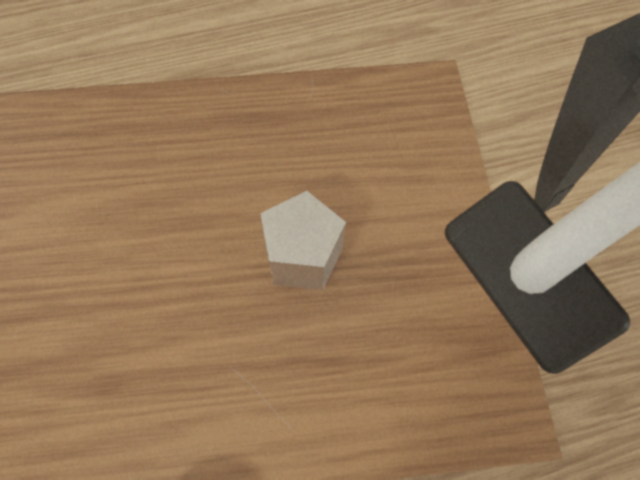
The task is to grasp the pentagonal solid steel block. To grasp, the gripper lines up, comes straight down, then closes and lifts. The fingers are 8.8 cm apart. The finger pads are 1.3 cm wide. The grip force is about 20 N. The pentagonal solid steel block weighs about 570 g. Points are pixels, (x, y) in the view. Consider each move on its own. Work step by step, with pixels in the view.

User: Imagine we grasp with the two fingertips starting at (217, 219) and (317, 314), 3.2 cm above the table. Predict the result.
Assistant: Way in: clear.
The fingers overlap it by 0.8 cm from their tips.
They meet a corner or a slope.
That's too steep for friction to hold.
Answer: It slips out as the fingers close.

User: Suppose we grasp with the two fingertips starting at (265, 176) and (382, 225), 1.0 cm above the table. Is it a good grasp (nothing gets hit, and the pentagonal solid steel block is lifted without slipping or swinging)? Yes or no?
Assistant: Way in: clear.
Between the pads: nothing. They close 0.7 cm to the side of it.
Answer: No

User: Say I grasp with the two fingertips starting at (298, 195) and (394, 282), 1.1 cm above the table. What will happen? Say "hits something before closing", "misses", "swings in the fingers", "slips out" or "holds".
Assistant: Way in: clear.
The fingers overlap it by 2.9 cm from their tips.
They meet a corner or a slope.
That's too steep for friction to hold.
Answer: slips out

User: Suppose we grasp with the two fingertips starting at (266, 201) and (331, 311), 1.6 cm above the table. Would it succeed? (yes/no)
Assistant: Way in: clear.
The fingers overlap it by 2.4 cm from their tips.
Width at the pads: 4.9 cm
Once gripped, the pads press on it head-on.
Weight: about 570 g
Center of mass: (301, 243), 0.6 cm horizontally from the middle of where it's gripped
The pads can hold that.
Answer: yes

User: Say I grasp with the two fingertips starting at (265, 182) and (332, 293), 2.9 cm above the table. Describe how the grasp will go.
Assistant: Way in: clear.
The fingers overlap it by 1.1 cm from their tips.
Width at the pads: 4.9 cm
Once gripped, the pads press on it head-on.
Weight: about 570 g
Center of mass: (301, 243), 0.2 cm horizontally from the middle of where it's gripped
The pads can hold that.
Answer: It's held firmly, and lifts cleanly.
